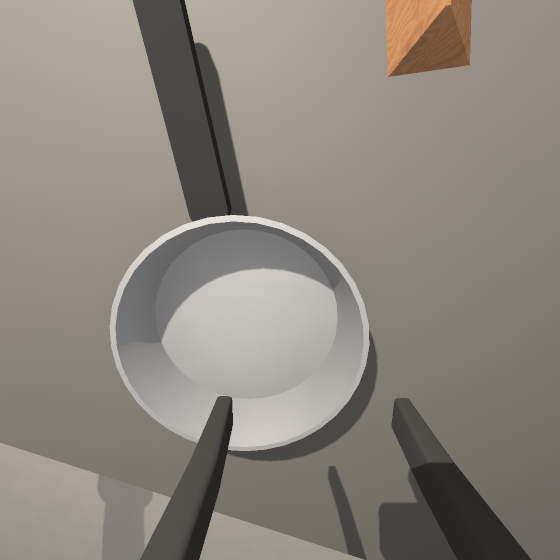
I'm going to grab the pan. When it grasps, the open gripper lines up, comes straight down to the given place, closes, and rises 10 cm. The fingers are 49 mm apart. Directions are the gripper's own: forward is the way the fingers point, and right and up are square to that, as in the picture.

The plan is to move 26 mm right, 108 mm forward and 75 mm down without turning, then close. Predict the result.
It swings in the fingers, since they grip too far from its center of mass.
